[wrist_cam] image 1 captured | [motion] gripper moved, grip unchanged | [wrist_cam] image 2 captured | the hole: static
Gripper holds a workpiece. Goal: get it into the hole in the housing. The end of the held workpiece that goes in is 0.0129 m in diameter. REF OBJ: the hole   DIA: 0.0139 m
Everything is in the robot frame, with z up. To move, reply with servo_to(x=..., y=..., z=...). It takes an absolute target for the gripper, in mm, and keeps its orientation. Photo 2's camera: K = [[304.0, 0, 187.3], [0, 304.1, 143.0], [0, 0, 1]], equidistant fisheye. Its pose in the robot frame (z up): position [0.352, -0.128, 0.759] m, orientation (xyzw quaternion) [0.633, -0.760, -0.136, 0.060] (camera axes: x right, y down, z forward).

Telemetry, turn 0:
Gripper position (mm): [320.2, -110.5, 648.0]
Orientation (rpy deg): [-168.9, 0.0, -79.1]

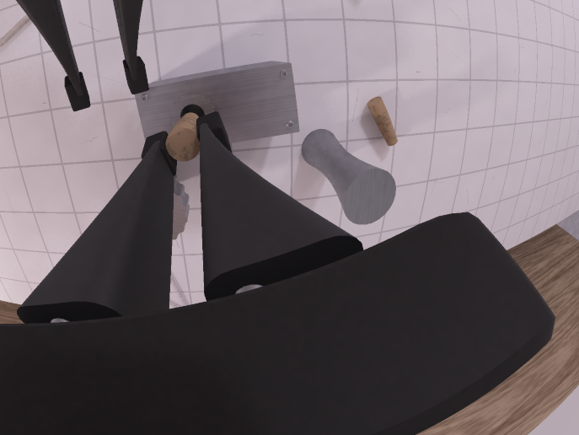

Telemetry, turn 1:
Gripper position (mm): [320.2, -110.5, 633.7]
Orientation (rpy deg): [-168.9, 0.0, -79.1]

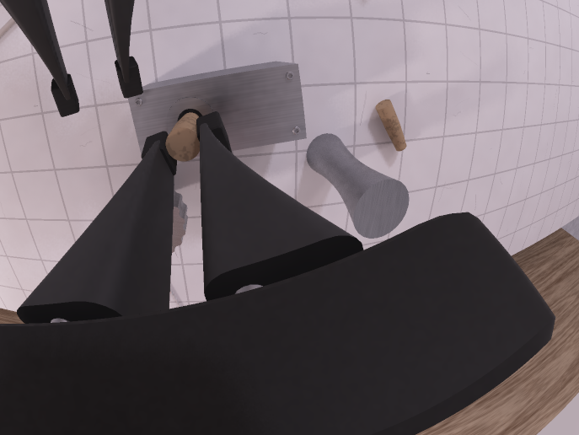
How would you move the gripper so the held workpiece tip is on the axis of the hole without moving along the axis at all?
servo_to(x=320.2, y=-110.4, z=633.7)
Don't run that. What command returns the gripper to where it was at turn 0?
servo_to(x=320.2, y=-110.5, z=648.0)
